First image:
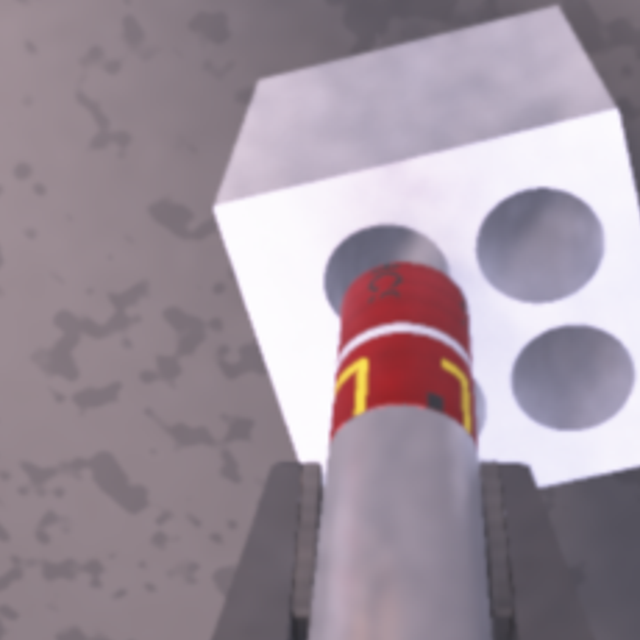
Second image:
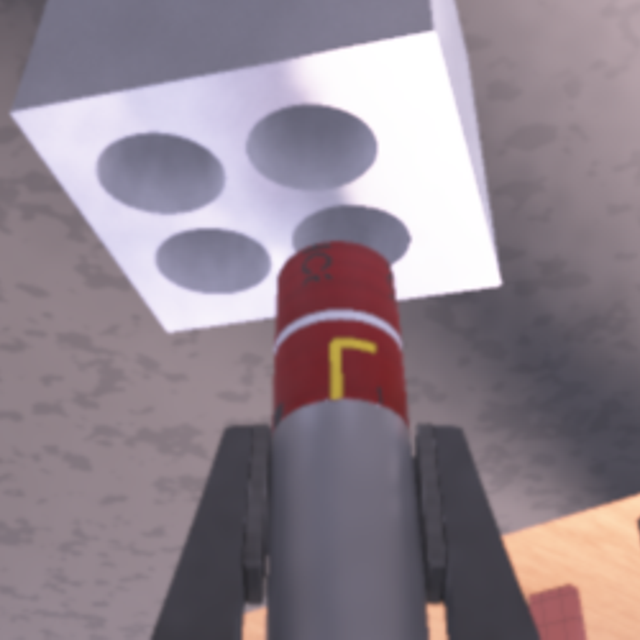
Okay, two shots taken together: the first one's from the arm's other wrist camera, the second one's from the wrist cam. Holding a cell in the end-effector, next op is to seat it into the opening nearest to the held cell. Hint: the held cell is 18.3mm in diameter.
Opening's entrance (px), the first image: (387, 282)
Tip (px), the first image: (405, 312)
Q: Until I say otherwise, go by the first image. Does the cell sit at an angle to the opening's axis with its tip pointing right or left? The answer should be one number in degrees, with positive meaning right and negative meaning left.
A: 1
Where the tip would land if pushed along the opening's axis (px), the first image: (404, 284)
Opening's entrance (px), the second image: (351, 241)
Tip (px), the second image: (335, 280)
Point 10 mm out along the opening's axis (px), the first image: (387, 319)
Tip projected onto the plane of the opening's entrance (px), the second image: (335, 239)
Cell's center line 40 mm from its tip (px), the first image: (401, 558)
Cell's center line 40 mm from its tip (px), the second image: (344, 541)
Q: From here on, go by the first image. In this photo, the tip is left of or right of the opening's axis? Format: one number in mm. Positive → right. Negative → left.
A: 2.6
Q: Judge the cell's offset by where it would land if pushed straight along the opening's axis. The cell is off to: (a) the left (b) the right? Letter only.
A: b
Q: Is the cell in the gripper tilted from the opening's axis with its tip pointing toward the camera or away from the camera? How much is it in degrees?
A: Toward, 8 degrees
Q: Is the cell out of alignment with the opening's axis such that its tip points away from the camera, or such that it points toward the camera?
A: Toward
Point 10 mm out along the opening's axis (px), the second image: (352, 296)
